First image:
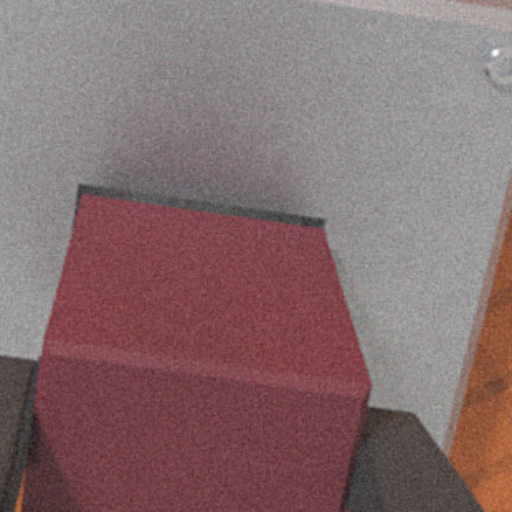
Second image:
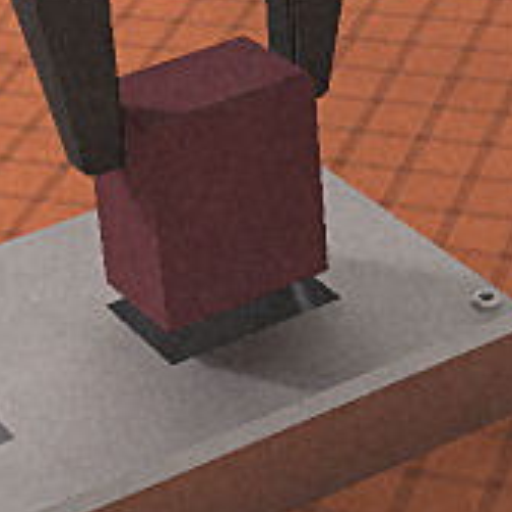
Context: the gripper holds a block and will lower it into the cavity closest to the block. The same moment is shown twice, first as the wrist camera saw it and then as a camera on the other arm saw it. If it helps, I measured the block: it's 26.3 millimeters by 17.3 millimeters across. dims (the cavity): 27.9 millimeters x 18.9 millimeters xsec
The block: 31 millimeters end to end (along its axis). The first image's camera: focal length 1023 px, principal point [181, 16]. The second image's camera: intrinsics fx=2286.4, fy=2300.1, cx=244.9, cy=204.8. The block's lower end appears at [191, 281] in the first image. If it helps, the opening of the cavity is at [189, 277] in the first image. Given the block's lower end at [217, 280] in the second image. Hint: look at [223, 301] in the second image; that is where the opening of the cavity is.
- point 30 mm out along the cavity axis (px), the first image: [188, 453]
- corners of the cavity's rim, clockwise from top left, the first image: [78, 183], [326, 219], [296, 367], [57, 333]
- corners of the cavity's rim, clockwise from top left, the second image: [104, 305], [269, 242], [342, 297], [172, 365]
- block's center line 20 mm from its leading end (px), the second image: [204, 154]
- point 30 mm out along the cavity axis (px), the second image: [209, 113]
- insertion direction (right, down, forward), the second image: [0.06, 0.86, 0.50]
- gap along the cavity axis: 3 mm
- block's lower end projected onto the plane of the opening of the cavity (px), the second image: [219, 298]
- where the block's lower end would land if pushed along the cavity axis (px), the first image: [191, 268]

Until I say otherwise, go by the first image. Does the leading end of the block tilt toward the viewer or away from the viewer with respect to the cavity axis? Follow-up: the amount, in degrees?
away, 2 deg

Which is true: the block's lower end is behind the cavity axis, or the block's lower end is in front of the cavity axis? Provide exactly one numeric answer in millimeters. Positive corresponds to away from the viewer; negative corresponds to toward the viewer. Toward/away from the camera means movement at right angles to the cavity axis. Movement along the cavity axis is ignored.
-1

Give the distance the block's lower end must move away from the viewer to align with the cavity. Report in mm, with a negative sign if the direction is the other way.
1

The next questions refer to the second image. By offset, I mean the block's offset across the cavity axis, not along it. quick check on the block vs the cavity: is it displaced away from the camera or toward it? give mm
away from the camera, 1 mm

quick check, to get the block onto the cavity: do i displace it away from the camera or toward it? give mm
toward the camera, 1 mm
